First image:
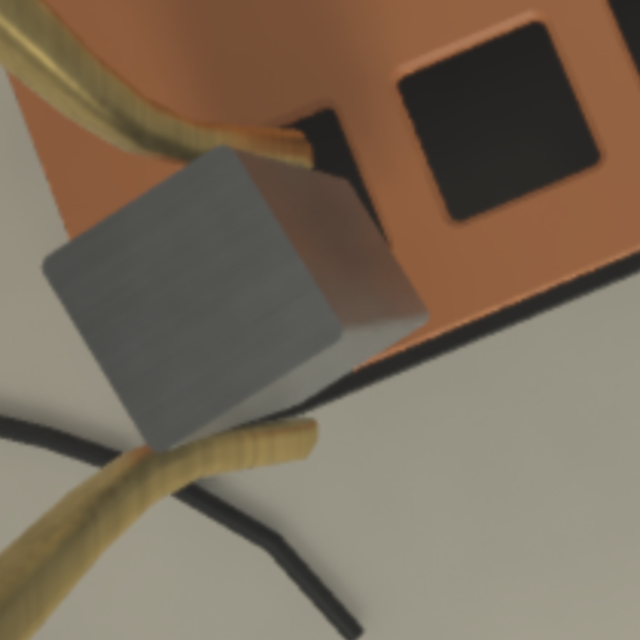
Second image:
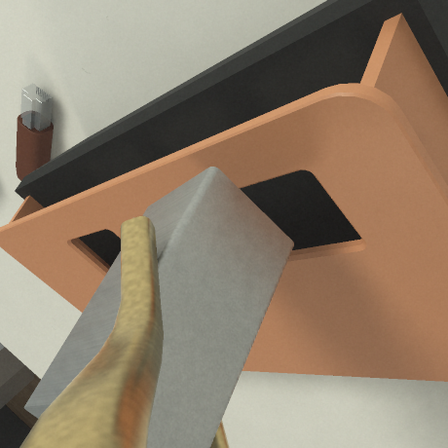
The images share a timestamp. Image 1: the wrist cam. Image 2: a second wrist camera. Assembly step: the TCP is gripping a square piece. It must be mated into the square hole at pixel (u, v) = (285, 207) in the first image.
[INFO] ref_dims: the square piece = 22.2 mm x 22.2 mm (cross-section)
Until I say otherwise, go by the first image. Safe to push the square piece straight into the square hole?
No. Tilt the square piece's rear end 4° up in the image, pivoting on its tip. Roll it 9° clockwise, as seen from its rear end. Shift the square piece 7.9 mm left and 12.7 mm up in the image. Then push it straight in.
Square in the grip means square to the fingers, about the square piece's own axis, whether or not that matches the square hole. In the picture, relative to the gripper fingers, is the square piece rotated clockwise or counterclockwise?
It's rotated counterclockwise.
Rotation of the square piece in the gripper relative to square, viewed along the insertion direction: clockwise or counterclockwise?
Counterclockwise
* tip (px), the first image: (316, 291)
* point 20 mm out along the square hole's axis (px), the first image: (244, 187)
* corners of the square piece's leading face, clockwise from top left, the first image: (201, 264), (343, 173), (433, 318), (290, 409)
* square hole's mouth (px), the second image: (287, 221)
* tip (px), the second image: (216, 225)
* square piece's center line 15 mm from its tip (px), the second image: (186, 283)
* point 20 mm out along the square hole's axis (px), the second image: (257, 297)
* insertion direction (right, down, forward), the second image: [0.44, -0.81, 0.40]
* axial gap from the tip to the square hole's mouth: 13.1 mm
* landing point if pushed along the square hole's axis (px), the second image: (239, 177)
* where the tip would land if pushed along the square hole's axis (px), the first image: (339, 297)
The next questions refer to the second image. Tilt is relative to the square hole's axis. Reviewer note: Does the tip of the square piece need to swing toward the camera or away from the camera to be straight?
The tip needs to swing 4° toward the camera.
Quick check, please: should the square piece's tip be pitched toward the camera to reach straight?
Yes
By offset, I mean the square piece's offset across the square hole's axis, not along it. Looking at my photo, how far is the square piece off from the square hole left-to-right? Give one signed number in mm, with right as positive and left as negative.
-12.8 mm
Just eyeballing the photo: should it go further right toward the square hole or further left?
It should go further right.
